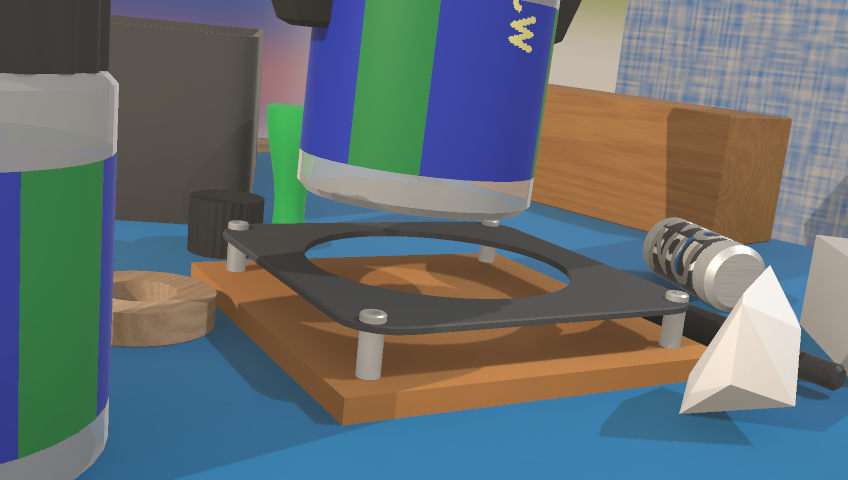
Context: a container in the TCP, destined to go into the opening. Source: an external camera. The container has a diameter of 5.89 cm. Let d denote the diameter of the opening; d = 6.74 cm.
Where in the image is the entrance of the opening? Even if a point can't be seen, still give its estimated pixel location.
(437, 260)
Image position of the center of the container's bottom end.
(412, 196)
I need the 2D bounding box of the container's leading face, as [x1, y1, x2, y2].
[304, 177, 520, 219]
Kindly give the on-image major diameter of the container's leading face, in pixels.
218 px
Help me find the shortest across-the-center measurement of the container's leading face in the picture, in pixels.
33 px
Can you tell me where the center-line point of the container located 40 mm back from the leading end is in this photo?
(432, 36)
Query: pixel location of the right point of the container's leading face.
(520, 210)
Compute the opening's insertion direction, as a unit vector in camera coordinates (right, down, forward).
[-0.10, 0.97, 0.21]
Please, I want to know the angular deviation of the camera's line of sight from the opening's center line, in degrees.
77°
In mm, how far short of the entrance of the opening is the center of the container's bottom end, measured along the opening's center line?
15 mm
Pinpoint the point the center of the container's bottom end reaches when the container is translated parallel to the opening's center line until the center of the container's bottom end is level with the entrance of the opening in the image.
(407, 253)
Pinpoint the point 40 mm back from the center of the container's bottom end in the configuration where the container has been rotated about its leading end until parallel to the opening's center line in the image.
(428, 36)
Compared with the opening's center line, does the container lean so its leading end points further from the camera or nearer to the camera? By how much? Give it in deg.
nearer, 1°
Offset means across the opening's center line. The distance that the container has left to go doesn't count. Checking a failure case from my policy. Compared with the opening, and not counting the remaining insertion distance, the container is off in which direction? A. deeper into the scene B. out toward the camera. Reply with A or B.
A
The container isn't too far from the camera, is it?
Yes, it is.
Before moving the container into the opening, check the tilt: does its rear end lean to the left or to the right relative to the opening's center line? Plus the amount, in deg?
right, 1°
